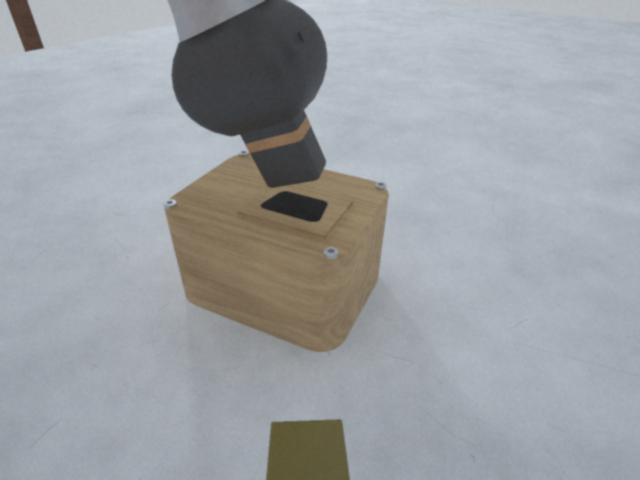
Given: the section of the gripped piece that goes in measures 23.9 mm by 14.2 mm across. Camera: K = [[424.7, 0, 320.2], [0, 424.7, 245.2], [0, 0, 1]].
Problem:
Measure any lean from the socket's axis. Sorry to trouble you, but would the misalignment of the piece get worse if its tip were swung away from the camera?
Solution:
No
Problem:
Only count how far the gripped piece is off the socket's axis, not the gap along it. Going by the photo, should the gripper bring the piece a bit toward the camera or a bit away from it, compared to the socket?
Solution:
A bit away from the camera, 1.8 mm.
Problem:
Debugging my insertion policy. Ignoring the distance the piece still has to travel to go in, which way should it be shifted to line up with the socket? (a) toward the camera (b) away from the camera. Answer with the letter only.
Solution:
b
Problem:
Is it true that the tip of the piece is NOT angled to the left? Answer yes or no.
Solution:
yes
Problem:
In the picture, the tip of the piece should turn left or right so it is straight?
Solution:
left
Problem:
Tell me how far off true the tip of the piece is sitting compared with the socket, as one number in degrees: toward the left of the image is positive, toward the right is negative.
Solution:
-23°
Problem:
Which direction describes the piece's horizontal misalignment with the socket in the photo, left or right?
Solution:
Right
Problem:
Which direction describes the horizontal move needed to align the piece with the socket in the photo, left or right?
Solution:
Left
